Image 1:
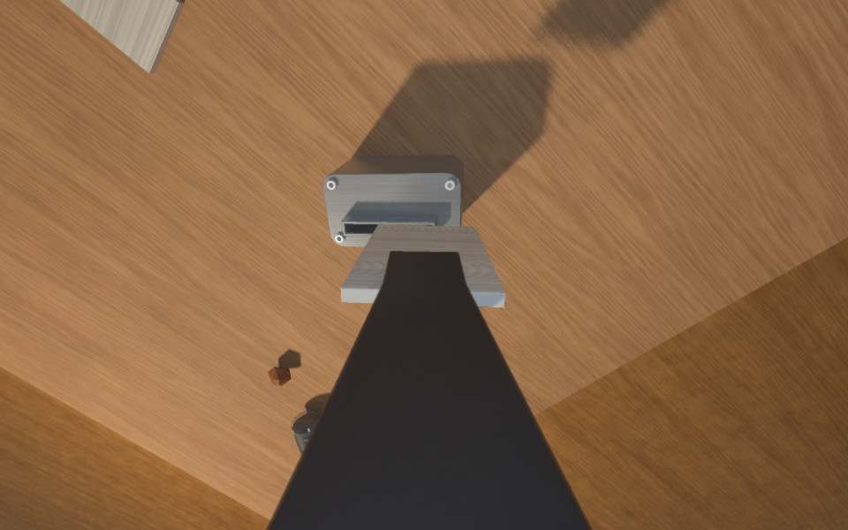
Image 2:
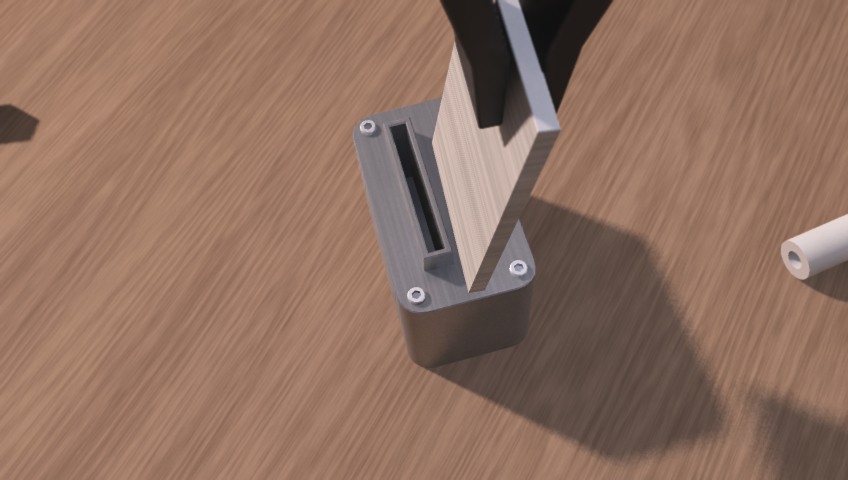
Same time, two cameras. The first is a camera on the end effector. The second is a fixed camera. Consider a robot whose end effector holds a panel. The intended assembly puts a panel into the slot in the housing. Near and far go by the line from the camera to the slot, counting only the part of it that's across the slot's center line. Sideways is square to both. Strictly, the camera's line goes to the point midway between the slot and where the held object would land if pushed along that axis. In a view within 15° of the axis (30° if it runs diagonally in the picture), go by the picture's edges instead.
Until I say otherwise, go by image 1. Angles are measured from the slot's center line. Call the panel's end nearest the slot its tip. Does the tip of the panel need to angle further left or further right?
Further right
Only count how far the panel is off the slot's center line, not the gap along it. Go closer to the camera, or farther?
Farther.
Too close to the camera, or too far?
Too close.
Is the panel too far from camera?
No
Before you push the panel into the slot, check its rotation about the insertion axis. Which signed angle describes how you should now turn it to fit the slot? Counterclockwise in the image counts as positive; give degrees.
+2.9°
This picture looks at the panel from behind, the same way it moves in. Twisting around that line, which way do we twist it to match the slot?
Counterclockwise.
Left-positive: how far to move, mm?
17.3 mm
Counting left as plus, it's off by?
-17.3 mm
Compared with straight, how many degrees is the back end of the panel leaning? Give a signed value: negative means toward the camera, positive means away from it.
-10.1°
